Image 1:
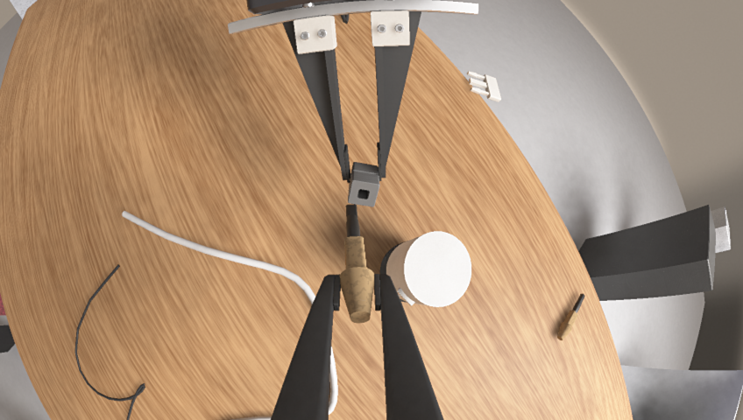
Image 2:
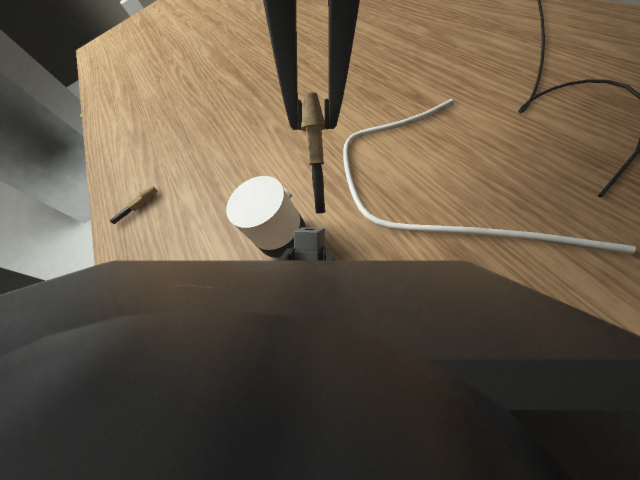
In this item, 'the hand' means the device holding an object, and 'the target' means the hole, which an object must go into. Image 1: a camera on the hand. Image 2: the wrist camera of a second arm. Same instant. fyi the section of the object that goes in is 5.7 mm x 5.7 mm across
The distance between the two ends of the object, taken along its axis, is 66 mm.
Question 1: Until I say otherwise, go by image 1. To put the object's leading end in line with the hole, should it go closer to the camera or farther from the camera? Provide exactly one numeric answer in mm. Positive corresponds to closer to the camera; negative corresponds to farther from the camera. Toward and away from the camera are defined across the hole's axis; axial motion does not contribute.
+3
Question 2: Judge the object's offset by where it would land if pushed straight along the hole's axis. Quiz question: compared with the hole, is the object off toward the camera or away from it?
Away from it
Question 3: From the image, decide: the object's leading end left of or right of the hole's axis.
left
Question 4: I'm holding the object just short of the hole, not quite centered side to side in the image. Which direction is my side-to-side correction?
Rightward.
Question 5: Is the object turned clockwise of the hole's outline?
No.
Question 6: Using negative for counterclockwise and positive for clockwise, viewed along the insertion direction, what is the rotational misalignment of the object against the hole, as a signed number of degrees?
-12°
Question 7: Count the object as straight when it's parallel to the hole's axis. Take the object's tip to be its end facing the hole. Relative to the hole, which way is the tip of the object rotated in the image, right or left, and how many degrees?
Left, 4 degrees
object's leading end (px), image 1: [351, 208]
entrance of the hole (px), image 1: [363, 194]
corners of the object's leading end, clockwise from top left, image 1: [345, 204], [356, 203], [356, 212], [346, 212]
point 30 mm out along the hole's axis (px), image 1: [363, 229]
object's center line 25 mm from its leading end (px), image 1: [353, 240]
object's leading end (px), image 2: [320, 213]
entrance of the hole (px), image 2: [309, 229]
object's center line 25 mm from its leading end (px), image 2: [317, 170]
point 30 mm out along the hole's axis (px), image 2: [309, 178]
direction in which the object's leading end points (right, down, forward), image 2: [0.08, 0.98, 0.17]
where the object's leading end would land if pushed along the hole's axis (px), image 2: [320, 228]
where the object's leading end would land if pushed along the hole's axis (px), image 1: [351, 198]
